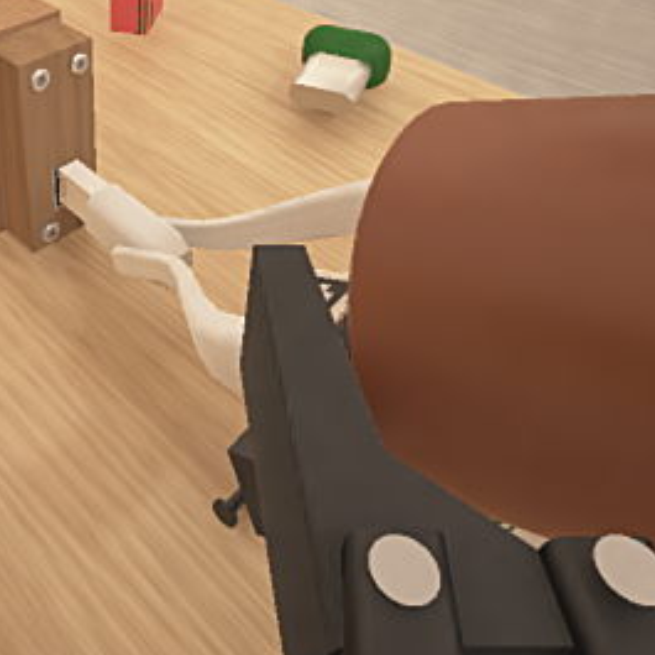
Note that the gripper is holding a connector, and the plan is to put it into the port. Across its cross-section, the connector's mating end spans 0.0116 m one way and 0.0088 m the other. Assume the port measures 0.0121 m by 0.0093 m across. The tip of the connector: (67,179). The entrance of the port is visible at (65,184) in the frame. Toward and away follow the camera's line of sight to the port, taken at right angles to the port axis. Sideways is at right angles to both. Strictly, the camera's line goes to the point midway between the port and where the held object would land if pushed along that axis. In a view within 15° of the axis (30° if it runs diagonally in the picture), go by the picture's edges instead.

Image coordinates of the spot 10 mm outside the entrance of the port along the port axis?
(87,200)

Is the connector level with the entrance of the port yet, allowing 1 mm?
yes

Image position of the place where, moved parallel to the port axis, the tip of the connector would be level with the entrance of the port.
(66,179)

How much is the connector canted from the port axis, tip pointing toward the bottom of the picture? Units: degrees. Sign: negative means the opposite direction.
-2

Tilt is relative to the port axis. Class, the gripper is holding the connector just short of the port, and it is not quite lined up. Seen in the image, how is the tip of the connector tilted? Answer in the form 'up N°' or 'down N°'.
up 2°

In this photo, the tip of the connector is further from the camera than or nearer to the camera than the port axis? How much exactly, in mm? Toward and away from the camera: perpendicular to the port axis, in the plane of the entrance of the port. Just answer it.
1.2 mm nearer

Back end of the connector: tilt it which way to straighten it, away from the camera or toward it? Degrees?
Toward the camera, 3°

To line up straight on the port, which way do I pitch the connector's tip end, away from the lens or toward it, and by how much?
Away from the lens, 3°
